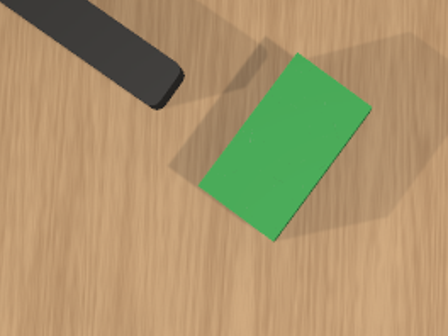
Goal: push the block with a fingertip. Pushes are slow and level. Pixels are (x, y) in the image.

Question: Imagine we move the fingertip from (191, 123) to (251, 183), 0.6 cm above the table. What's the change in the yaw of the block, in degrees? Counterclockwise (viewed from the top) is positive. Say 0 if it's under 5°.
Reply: 26
